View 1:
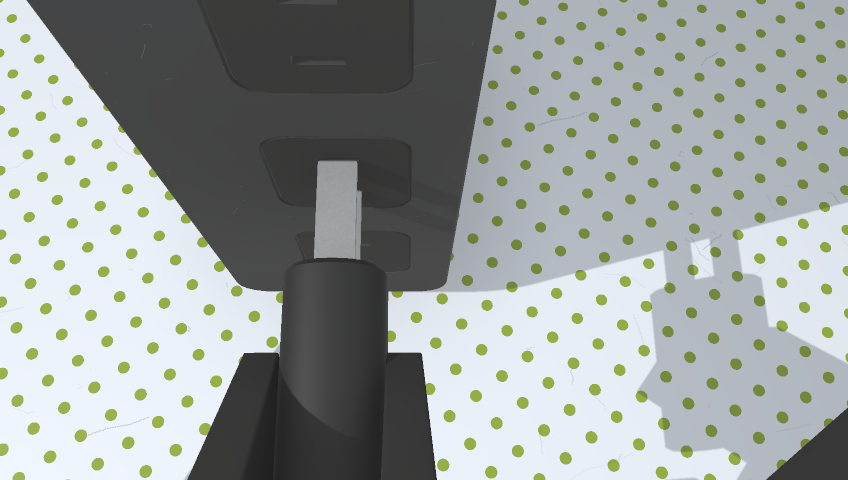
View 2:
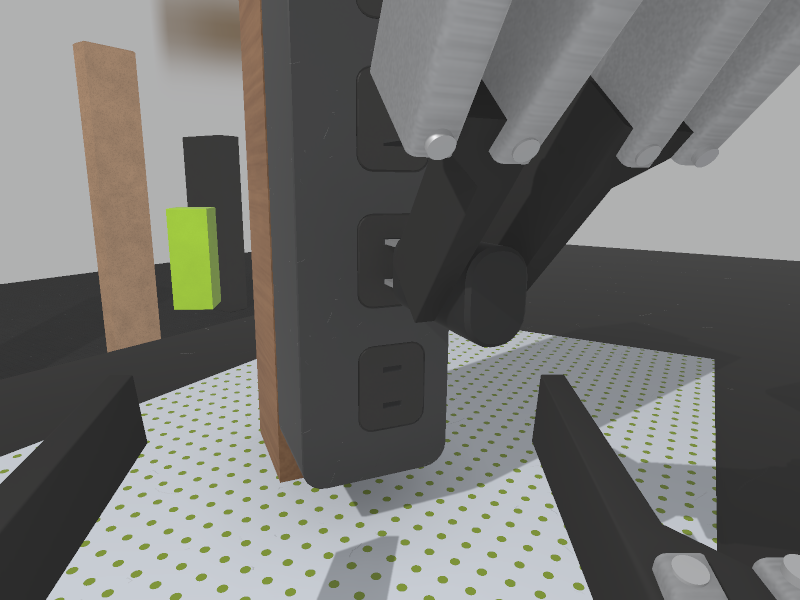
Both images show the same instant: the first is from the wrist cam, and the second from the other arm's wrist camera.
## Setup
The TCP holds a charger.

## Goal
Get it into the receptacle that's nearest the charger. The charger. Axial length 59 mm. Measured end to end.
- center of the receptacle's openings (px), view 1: (340, 176)
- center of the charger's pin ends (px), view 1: (341, 177)
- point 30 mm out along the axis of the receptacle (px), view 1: (335, 351)
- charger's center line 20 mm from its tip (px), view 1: (337, 291)
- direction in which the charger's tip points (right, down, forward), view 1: [-0.01, -0.95, 0.32]
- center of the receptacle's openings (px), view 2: (393, 261)
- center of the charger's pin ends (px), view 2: (393, 261)
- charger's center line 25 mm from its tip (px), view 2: (428, 273)
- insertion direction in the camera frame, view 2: [-0.40, -0.20, 0.89]
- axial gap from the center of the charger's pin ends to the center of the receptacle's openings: 0.2 mm
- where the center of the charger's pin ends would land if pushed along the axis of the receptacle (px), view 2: (393, 261)
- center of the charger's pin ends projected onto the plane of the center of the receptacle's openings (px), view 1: (341, 176)
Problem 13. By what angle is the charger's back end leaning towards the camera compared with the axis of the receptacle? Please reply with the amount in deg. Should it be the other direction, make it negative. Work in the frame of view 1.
0
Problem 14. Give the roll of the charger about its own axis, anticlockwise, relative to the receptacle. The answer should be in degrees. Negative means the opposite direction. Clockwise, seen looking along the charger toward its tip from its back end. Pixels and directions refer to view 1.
0
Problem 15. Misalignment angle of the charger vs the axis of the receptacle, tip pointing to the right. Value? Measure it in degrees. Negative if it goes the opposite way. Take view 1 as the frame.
0
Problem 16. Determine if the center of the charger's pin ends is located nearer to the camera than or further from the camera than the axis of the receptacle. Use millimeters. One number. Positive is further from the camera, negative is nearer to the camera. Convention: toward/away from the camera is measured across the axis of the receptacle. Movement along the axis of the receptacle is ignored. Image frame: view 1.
0.0
